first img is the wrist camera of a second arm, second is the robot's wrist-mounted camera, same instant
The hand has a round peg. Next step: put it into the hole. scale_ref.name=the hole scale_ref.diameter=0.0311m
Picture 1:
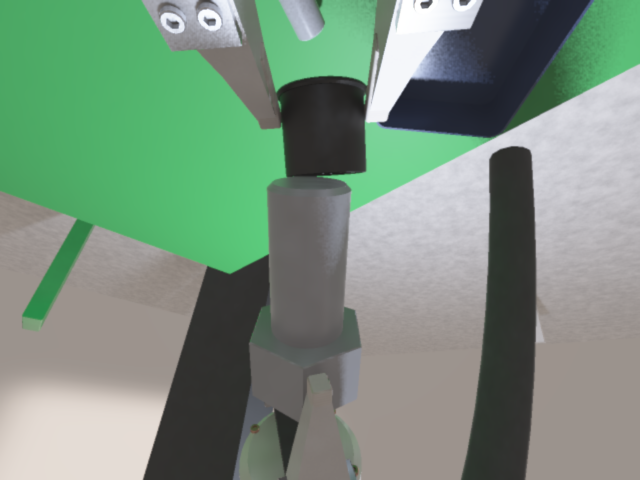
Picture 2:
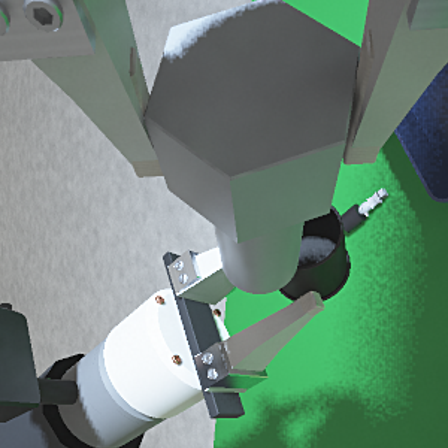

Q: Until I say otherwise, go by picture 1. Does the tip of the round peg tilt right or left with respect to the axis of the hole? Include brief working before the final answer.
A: Tip at x=309, y=182
50 mm back along its center line: x=307, y=302
If it were straight, that would be at x=318, y=313
The difference has a component of 10.8 px left
At about 2.49 px/mm, that's 10.8 / 2.49 = 4.3 mm
Its rear end leans asin(4.3 / 50) = 5° that way, so its tip points right
=> Right

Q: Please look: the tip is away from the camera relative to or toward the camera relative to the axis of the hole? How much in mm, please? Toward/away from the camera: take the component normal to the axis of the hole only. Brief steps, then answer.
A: Picture 1: tip at x=309, y=182, hole at x=326, y=174
Picture 2: tip at x=259, y=260, hole at x=301, y=232
Let g be the gap along the axis, d the offset away from picture 1's camera, and s the offset to the right in picture 1
s ≈ -6.6 mm
In picture 1 it looks 2.2 mm out along the axis: 1.0 g + 0.03 d = 2.2
In picture 2 it looks -18.7 mm across the axis (right is positive): 0.99 d - 0.11 s = -18.7
Solving: g = 2.8 mm, d = -19.6 mm
=> 19.6 mm toward

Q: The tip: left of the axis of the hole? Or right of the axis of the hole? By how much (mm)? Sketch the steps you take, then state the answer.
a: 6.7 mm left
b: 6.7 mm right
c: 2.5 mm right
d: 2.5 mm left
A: Tip at x=309, y=182, hole at x=326, y=174
Gap along the axis ≈ 2.8 mm
Pushed straight in, it lands at x=308, y=174
Its miss has a component of 17.1 px left
Scale that way ≈ 2.57 px/mm
Offset = 17.1 / 2.57 = 6.7 mm
=> a

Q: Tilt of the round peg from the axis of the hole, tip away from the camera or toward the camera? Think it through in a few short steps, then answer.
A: If it were straight, the round peg would be seen about 89° from end-on
It's seen about 100° from end-on
Its rear end leans 100 - 89 = 11° away from the camera, so its tip points toward the camera
=> Toward

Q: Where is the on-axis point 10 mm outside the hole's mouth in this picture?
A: x=327, y=198

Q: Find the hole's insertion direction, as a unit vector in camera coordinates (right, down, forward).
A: [-0.06, -0.98, -0.17]

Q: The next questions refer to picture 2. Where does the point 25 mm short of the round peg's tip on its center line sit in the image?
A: x=258, y=229

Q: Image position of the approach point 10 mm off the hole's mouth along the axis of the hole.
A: x=298, y=219

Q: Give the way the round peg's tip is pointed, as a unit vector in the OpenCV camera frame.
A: [0.06, 0.28, 0.96]

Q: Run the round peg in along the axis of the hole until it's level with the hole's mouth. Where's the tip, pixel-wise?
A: x=261, y=264
